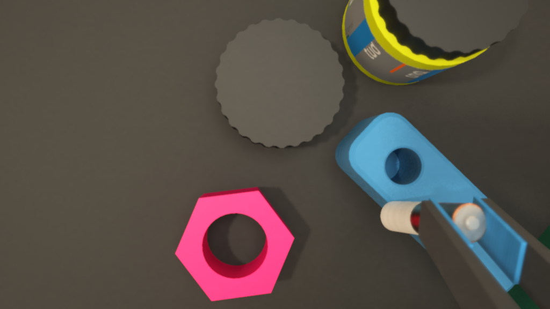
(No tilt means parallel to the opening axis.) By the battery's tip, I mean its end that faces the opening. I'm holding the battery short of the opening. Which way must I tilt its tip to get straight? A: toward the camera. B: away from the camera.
B
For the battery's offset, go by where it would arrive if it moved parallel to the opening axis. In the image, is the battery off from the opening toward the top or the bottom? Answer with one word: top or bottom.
bottom
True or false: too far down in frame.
True
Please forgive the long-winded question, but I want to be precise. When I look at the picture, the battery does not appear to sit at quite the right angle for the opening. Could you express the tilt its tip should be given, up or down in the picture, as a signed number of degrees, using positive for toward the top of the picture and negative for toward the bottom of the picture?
+7°
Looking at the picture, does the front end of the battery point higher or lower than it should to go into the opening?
lower
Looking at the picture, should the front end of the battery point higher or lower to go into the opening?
higher
